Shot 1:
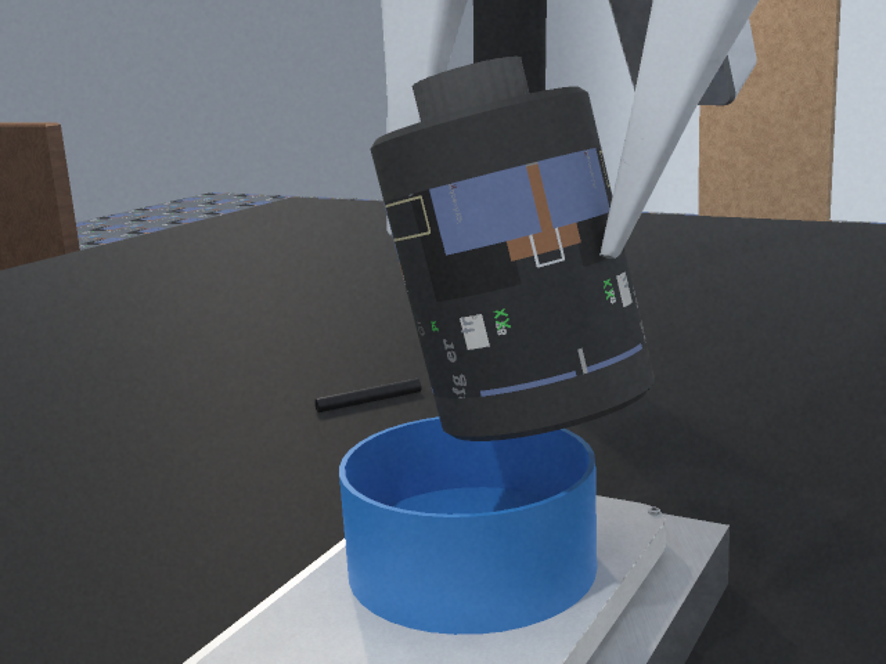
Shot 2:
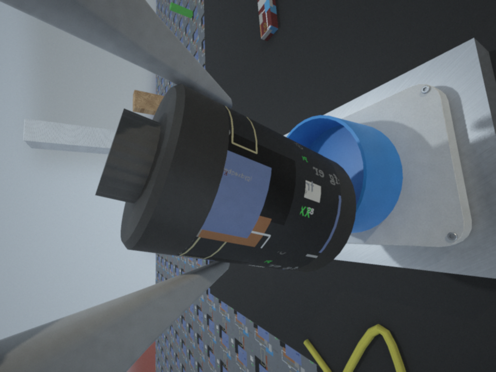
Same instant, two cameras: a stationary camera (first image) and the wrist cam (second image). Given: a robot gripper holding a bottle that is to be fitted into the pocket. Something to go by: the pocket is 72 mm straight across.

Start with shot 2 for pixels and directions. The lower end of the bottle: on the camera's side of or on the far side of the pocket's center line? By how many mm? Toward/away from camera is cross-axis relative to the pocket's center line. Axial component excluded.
Camera's side, 12 mm
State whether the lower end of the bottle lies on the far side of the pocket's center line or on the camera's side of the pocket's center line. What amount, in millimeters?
Camera's side, 12 mm
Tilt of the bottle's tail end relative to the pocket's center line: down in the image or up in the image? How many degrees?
Up, 14 deg
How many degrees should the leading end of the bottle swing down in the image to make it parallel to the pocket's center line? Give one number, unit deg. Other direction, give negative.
-14
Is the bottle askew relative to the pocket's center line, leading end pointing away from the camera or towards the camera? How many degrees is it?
Away, 1 deg
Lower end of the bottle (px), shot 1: [548, 408]
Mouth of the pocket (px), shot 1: [466, 459]
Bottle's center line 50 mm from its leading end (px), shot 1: [507, 239]
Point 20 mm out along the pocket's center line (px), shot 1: [463, 396]
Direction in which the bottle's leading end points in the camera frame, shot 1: [0.24, 0.96, 0.12]
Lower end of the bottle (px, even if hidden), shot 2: [306, 212]
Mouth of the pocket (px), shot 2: [310, 176]
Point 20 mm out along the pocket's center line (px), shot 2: [286, 174]
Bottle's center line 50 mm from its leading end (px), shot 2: [228, 188]
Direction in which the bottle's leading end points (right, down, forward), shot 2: [0.82, 0.27, 0.51]
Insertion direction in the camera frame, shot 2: [0.85, 0.02, 0.53]
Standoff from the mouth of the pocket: 16 mm
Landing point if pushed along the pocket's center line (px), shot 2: [325, 211]
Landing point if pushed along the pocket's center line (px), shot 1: [550, 459]
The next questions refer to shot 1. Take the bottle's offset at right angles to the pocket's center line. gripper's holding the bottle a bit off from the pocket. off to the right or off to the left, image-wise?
to the right
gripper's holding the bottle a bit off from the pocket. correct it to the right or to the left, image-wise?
to the left
